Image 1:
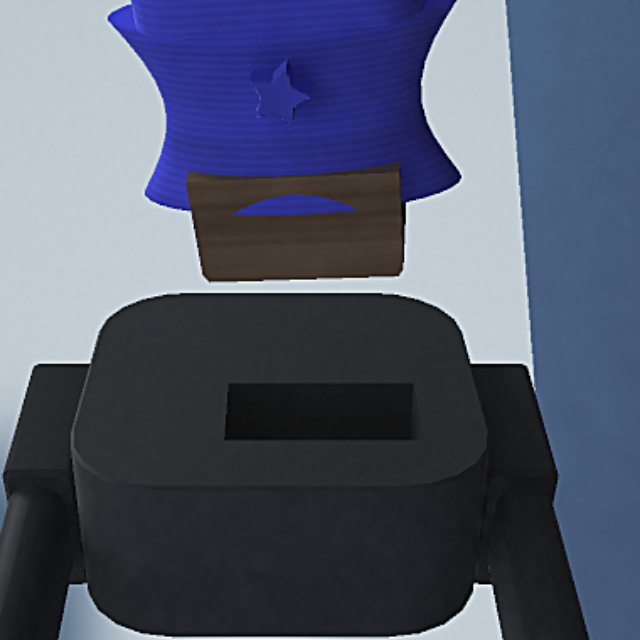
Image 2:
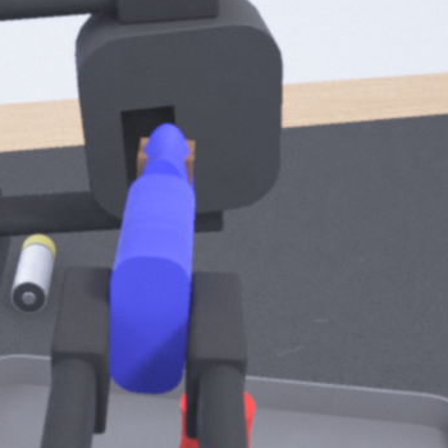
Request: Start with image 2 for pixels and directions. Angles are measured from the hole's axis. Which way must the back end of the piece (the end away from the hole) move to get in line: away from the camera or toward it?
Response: Away from the camera
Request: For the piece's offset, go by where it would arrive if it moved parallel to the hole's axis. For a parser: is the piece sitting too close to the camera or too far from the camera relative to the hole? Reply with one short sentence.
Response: It is too close to the camera.
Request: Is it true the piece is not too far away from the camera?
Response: Yes
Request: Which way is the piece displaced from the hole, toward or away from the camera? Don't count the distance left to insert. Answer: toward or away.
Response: toward
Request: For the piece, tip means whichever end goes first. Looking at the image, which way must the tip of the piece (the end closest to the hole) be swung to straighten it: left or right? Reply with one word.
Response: left
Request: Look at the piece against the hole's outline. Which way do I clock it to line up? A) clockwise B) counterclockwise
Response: B
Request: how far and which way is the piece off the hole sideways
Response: 1.4 mm right
